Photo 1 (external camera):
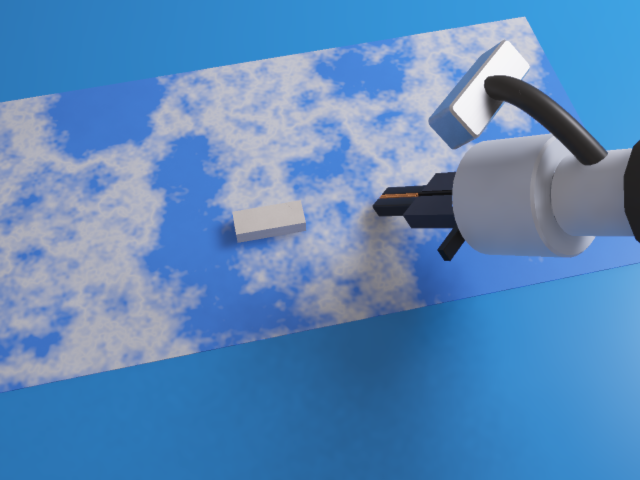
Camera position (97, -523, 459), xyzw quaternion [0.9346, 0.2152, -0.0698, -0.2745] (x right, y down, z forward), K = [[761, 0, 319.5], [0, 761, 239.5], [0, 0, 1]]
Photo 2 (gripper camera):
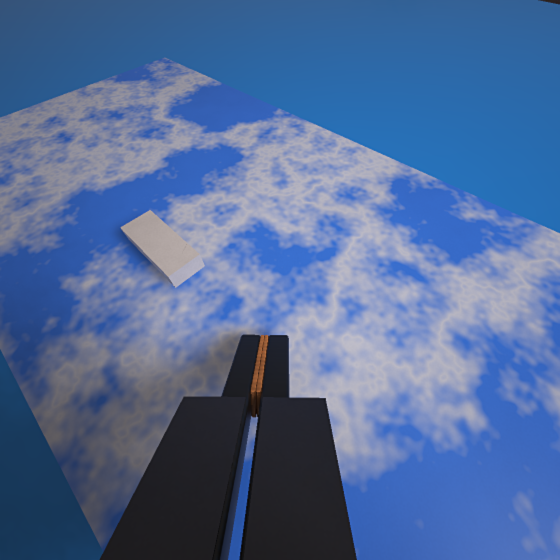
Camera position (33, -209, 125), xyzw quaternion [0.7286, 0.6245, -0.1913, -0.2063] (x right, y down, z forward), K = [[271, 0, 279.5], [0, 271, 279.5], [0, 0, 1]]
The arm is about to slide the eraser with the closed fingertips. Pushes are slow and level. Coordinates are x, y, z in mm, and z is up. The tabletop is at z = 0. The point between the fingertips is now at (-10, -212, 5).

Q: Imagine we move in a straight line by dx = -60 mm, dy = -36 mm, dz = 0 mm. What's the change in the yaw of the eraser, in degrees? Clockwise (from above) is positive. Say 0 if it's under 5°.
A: -6

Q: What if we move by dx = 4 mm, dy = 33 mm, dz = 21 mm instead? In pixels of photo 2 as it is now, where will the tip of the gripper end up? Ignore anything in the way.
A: (346, 323)
